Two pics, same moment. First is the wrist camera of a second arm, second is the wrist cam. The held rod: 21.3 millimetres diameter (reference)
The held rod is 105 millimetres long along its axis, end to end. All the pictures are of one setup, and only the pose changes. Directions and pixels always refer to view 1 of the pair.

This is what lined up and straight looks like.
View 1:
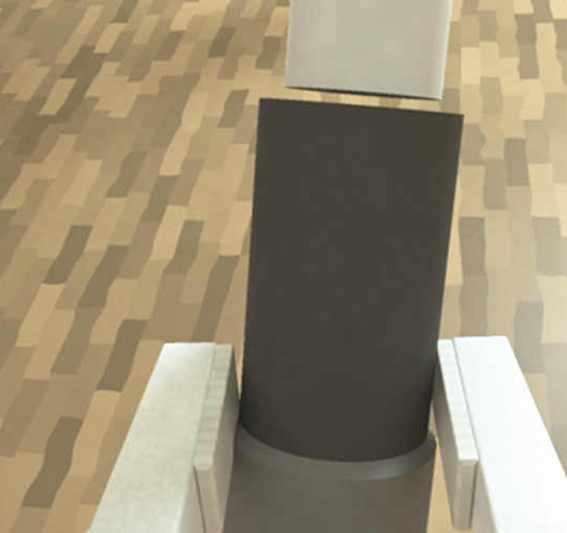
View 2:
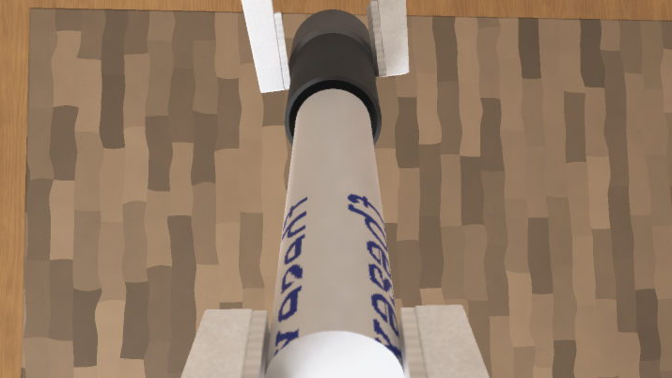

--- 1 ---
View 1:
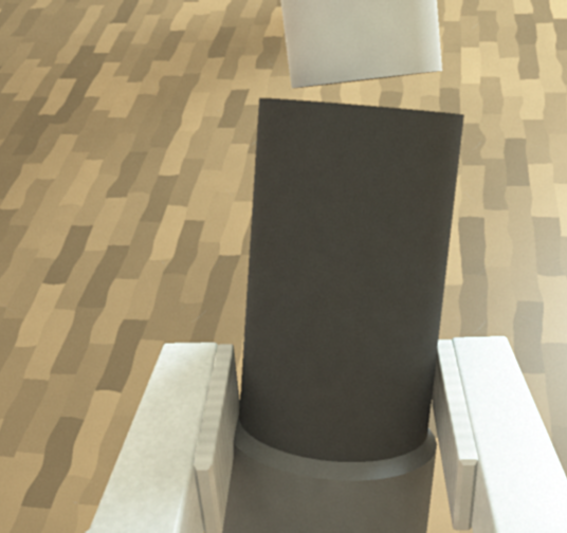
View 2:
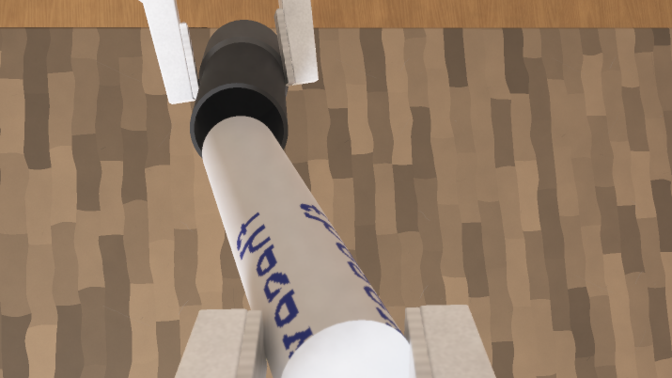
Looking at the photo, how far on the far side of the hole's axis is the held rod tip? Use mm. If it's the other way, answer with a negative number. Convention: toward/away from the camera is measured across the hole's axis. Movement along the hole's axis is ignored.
5.0

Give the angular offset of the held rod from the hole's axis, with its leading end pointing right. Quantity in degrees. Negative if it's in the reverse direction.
11.1

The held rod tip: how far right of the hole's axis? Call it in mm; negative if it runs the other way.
0.3

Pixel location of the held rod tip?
[366, 79]

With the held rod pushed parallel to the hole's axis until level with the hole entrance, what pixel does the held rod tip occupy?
[363, 107]

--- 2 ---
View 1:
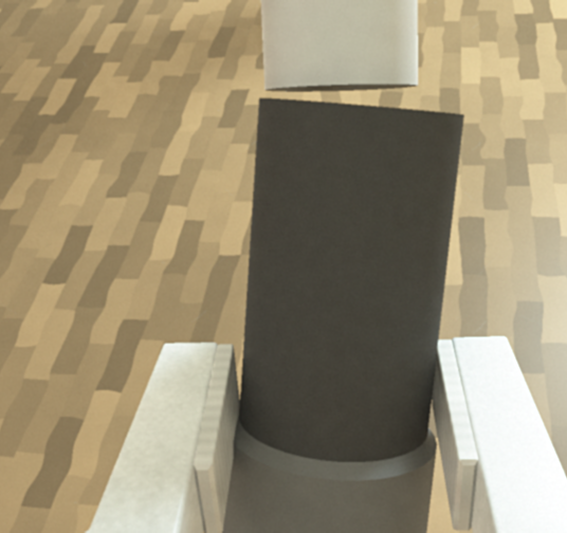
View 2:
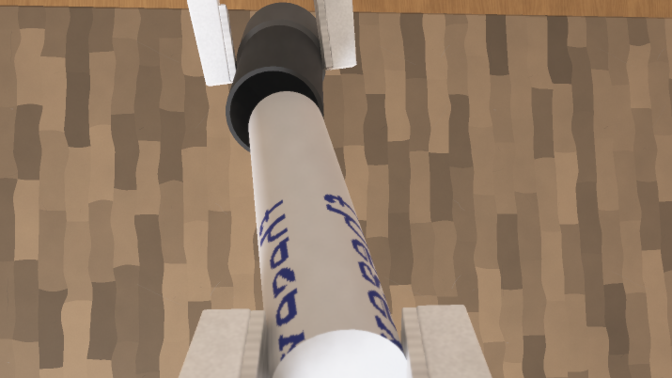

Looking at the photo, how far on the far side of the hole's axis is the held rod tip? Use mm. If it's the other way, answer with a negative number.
3.3

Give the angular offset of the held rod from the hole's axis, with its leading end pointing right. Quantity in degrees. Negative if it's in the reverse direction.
6.3

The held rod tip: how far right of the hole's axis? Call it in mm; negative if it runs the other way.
-3.0

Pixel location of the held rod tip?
[341, 88]

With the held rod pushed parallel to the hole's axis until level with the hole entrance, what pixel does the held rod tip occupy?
[339, 105]

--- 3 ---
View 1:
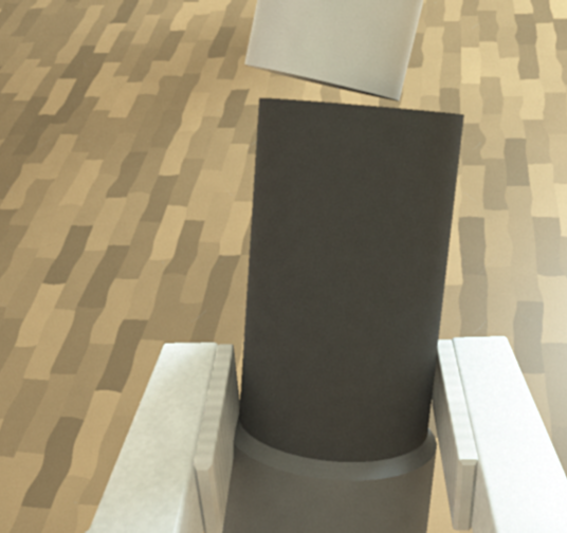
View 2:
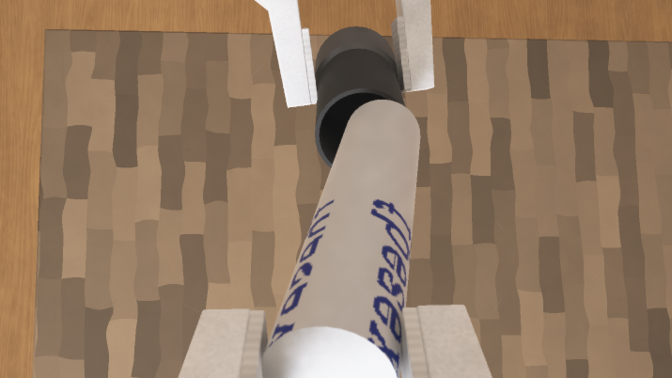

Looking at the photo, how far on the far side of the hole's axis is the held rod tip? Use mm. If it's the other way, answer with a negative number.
-0.3

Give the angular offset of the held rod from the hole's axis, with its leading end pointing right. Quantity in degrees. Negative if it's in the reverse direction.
-8.2

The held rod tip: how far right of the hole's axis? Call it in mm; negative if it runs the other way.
-5.5

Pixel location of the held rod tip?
[322, 83]

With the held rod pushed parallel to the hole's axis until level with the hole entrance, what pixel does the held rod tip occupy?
[320, 103]

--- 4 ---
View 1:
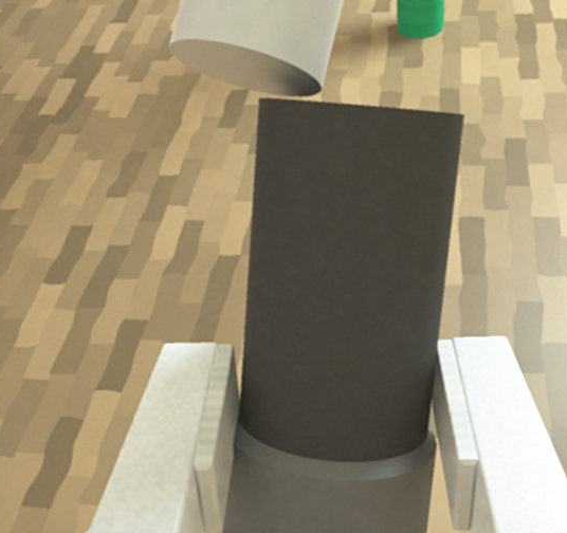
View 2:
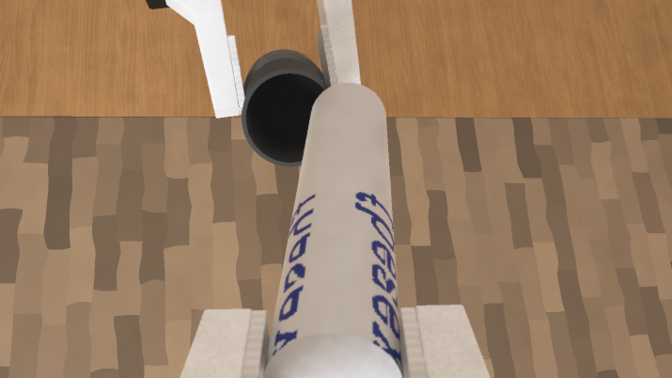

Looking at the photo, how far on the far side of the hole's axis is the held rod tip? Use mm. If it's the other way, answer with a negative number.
2.2

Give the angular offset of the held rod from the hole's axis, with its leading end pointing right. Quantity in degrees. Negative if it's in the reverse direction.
-9.4

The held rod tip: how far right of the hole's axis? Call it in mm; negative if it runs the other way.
-16.0

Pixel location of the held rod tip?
[246, 70]

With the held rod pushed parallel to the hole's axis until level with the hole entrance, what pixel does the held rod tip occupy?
[244, 96]

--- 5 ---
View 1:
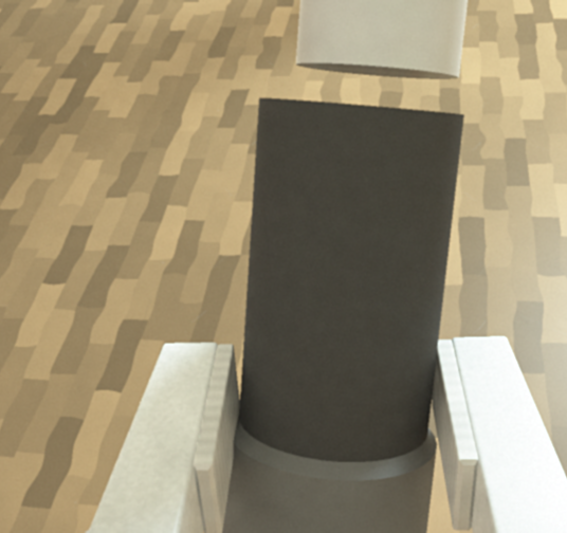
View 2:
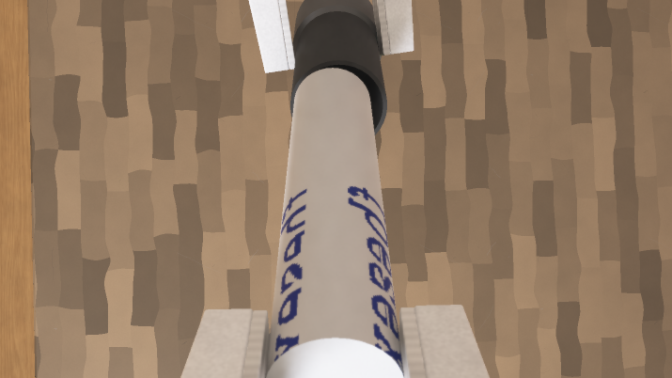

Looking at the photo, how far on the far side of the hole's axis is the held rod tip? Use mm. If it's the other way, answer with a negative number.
-3.0

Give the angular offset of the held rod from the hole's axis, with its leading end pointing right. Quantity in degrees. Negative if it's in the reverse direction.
0.0

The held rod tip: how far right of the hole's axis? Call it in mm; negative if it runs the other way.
1.7

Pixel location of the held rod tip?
[376, 71]

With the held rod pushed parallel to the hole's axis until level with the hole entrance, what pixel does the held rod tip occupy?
[373, 107]
